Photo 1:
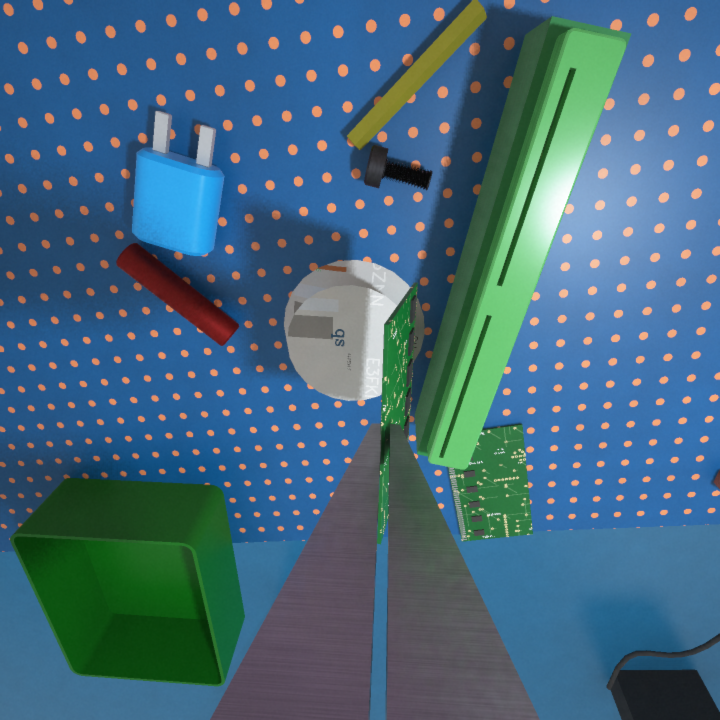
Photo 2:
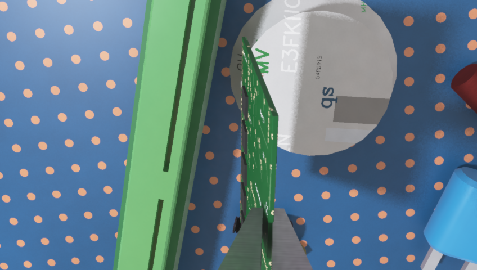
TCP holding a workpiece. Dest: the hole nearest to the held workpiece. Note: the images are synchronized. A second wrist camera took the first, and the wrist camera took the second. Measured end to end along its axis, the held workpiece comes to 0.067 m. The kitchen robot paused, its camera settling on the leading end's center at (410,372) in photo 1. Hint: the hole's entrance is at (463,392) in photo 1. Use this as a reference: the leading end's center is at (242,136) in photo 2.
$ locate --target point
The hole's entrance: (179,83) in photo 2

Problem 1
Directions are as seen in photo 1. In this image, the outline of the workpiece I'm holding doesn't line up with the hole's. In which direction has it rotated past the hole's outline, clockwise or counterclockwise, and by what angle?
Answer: Counterclockwise, 10.8°.
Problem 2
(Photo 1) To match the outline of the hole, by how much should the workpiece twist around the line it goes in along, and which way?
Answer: Clockwise, 10.8°.
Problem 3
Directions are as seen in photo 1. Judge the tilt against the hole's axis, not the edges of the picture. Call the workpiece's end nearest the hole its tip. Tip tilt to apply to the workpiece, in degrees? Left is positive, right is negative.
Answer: +8.5°
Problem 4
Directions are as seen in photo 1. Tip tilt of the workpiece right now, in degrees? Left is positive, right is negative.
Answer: -8.5°
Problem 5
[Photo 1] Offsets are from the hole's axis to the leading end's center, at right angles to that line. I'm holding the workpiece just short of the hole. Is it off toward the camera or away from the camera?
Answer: It's off toward the camera.
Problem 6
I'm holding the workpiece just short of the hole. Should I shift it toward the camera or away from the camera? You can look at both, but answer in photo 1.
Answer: I should shift it away from the camera.
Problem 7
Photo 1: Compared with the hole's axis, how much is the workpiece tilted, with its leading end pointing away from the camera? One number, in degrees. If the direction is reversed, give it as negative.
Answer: 8.0
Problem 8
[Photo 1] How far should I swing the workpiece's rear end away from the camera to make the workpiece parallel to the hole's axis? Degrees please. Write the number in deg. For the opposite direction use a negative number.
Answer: 8.0
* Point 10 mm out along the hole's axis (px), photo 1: (465,402)
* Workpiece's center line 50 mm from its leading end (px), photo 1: (391,421)
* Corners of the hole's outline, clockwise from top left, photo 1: (485,317), (491,318), (443,456), (439,455)
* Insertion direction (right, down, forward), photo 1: [0.07, -0.45, 0.89]
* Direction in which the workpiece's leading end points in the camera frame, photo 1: [0.24, -0.34, 0.91]
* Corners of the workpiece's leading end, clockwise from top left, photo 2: (241,41), (246,41), (243,216), (240,216)
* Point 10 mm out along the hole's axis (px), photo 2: (175,90)
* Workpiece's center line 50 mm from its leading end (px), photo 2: (261,209)
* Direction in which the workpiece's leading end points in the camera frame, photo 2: [-0.12, -0.47, 0.87]
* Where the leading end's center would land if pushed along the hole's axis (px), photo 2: (244,124)
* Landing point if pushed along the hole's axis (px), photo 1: (410,358)
